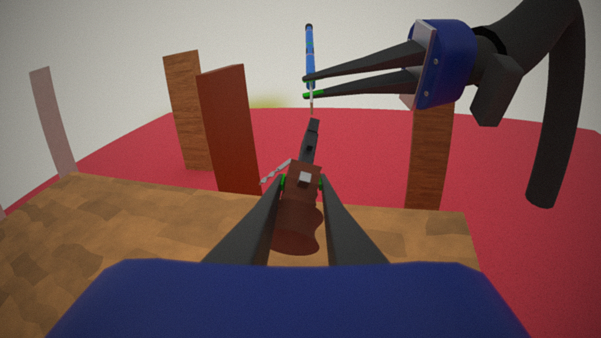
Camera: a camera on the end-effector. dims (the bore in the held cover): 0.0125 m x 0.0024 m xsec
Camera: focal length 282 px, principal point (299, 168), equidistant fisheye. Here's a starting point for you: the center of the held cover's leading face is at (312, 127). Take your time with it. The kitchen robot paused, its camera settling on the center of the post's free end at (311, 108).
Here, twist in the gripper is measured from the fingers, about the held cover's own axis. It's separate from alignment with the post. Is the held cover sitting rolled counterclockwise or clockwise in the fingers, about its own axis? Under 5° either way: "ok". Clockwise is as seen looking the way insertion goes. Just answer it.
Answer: clockwise
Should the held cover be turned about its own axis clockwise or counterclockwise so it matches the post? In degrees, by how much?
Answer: counterclockwise, 14°
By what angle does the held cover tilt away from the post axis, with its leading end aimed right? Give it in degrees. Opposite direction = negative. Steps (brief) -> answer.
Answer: Leading end at (312, 127)
50 mm back along its center line: (298, 192)
If it were straight, that would be at (313, 192)
The difference has a component of 14.8 px left
At about 1.91 px/mm, that's 14.8 / 1.91 = 7.7 mm
Its rear end leans asin(7.7 / 50) = 9° that way, so its leading end points right
=> 9
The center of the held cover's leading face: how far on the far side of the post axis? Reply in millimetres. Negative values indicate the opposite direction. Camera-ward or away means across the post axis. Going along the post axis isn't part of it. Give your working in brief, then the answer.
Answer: Leading end at (312, 127), post at (311, 108)
Gap along the axis ≈ 21.0 mm
Pushed straight on, it lands at (311, 106)
Its miss has a component of 2.1 px closer to the camera
Scale that way ≈ 1.12 px/mm
Offset = 2.1 / 1.12 = 1.9 mm
=> -1.9
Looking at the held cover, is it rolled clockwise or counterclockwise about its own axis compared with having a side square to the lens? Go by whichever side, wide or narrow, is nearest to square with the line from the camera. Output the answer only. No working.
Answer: clockwise
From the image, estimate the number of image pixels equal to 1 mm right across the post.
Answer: 1.4
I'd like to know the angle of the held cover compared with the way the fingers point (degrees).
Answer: 35°
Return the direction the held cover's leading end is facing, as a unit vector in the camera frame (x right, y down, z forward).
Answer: [0.17, -0.78, 0.61]
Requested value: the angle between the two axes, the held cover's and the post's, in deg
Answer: 9°
